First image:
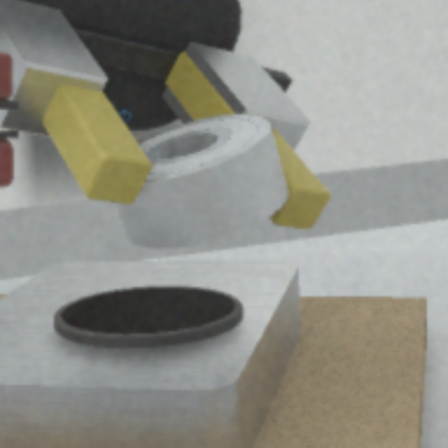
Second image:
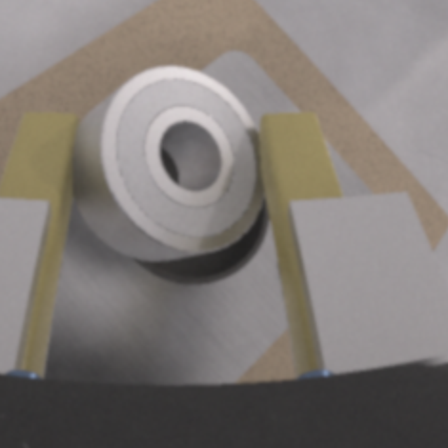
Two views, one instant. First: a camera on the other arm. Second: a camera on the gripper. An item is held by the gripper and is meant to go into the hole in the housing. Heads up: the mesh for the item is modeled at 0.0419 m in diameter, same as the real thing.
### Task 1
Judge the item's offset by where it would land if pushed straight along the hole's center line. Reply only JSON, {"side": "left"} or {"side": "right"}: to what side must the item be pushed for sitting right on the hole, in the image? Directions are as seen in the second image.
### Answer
{"side": "right"}
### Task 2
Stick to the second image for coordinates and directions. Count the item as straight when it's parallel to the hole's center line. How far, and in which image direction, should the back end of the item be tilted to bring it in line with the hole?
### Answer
15.7° to the left
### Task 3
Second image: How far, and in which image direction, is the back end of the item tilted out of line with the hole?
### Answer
15.7° to the right
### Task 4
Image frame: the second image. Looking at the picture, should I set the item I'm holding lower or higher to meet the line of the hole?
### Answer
lower
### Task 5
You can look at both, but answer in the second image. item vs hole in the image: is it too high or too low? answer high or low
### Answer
high
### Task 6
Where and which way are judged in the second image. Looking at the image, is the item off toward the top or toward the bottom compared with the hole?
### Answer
It's off toward the top of the image.
